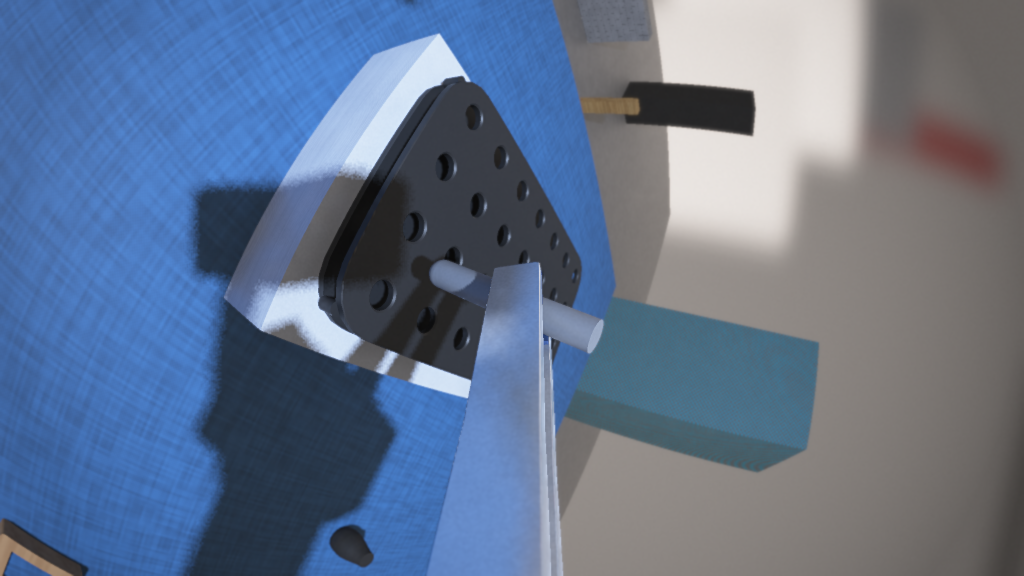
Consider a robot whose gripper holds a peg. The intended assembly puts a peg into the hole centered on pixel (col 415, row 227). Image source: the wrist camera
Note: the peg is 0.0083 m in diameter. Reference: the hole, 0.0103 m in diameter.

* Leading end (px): [433, 269]
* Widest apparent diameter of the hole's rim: 30 px
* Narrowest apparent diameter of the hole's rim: 21 px
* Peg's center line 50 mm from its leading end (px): [589, 334]
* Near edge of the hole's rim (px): [404, 224]
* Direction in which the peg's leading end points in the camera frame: [-0.82, -0.31, 0.49]
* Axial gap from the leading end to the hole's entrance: 18.8 mm
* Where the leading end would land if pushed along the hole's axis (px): [392, 260]
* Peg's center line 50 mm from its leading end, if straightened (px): [597, 308]
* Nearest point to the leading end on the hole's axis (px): [457, 233]
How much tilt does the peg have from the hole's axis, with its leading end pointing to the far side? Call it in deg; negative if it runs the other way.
1
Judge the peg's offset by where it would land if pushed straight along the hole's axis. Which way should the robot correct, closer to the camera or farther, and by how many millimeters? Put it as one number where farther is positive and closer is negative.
+7.7 mm
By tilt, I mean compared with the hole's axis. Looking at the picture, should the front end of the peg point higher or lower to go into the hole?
lower
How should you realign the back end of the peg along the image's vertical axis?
Tilt it up
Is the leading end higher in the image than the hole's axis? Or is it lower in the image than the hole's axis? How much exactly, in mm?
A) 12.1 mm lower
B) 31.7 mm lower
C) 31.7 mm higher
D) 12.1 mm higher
A
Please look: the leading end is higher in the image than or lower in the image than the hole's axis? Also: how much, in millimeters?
Lower, 12.1 mm
